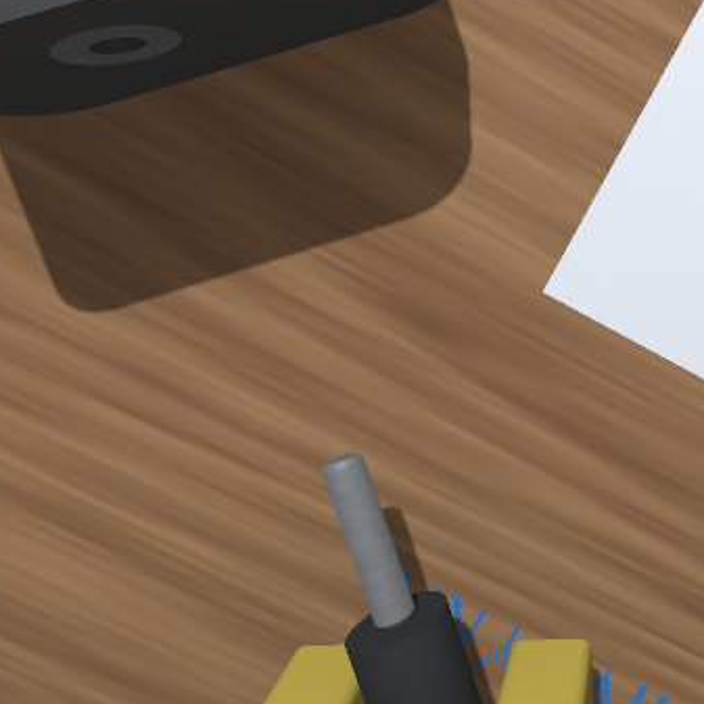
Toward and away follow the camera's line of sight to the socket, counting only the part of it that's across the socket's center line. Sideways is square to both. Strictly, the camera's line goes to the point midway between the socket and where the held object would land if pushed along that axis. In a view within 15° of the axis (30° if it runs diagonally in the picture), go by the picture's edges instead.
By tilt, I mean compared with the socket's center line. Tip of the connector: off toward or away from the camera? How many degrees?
Toward, 2°
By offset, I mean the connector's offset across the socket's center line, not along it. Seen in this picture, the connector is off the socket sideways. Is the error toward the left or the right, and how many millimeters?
Toward the right, 5.2 mm
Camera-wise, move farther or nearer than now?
Nearer
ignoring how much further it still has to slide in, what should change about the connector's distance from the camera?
make it closer
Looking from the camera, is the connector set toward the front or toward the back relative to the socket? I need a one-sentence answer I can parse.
It is set toward the back.
